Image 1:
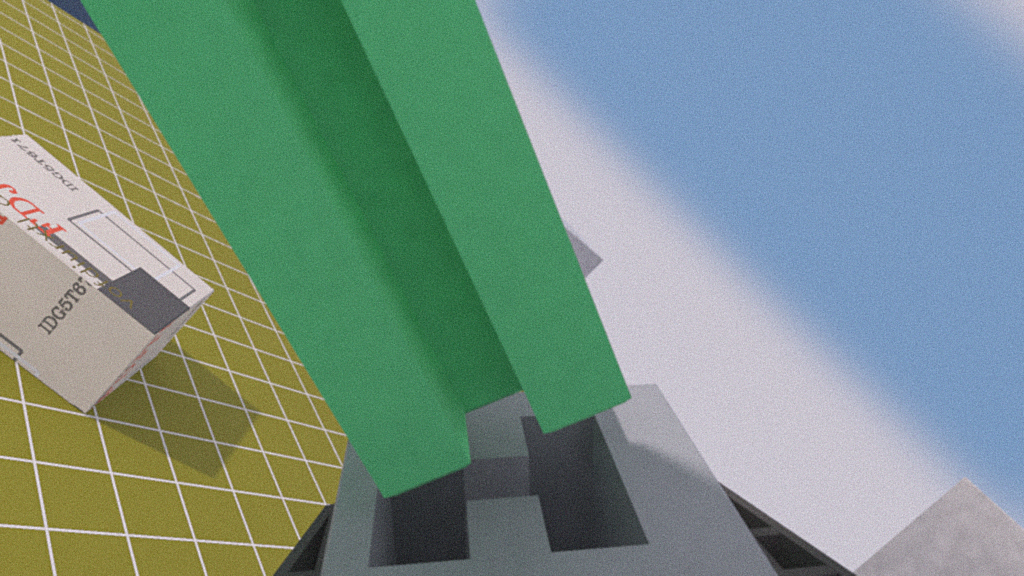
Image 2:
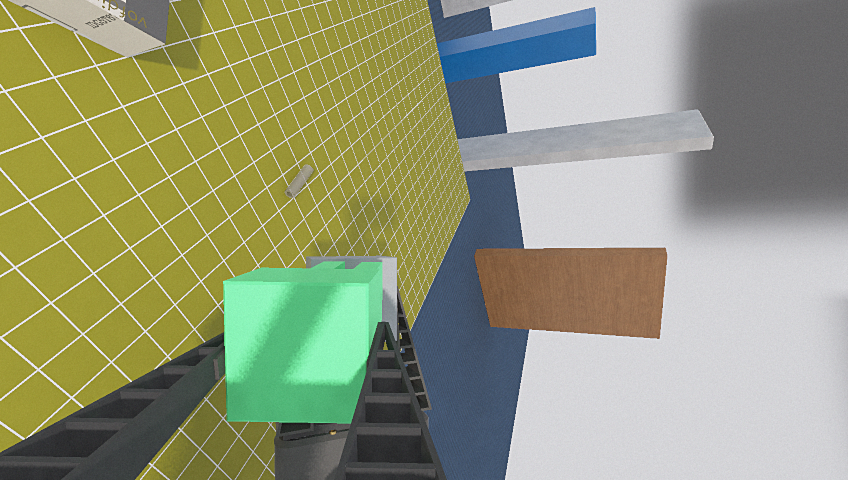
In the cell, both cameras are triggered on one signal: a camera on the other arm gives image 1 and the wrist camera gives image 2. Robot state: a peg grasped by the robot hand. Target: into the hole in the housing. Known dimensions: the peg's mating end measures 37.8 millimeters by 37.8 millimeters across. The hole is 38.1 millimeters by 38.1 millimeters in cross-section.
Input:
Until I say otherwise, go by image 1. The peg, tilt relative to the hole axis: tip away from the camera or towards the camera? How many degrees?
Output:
away, 7°
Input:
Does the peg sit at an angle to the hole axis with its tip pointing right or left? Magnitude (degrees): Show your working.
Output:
Tip at (497, 385)
50 mm back along its center line: (359, 101)
If it were straight, that would be at (487, 69)
The difference has a component of 126.9 px left
At about 7.17 px/mm, that's 126.9 / 7.17 = 17.7 mm
Its rear end leans asin(17.7 / 50) = 21° that way, so its tip points right
Answer: right, 21°
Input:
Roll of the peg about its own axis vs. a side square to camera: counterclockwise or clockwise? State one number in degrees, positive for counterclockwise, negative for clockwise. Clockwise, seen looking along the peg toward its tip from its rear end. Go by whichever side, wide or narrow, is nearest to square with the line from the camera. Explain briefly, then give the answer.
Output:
Across its tip, its midline runs from (398, 426) to (597, 344)
Square to the camera, that would run from (398, 434) to (593, 338)
So it's rolled about 8° clockwise
Answer: -8
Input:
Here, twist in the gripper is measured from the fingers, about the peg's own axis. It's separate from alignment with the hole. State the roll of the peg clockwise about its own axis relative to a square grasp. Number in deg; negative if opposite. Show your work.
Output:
Across its tip, its midline runs from (398, 426) to (597, 344)
Square in the fingers, that would run from (398, 426) to (597, 344)
So it's rolled about 0°
Answer: 0
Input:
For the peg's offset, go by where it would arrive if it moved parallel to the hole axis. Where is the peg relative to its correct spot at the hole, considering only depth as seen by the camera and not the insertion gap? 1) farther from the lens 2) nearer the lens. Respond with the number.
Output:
1
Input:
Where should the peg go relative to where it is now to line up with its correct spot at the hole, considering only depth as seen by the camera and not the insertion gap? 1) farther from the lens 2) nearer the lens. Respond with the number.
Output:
2
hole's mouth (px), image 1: (499, 477)
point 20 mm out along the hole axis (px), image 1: (495, 361)
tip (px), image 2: (353, 290)
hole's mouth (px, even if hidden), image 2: (349, 300)
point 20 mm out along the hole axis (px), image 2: (355, 305)
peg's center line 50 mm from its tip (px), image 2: (336, 308)
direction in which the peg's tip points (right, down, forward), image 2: [0.01, -0.08, 1.00]
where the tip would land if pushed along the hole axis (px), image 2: (350, 288)
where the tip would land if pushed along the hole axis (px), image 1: (498, 448)
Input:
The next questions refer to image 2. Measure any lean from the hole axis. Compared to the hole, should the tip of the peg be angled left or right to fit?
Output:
Left.
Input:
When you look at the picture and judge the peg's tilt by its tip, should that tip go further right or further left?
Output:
The tip should go further left.
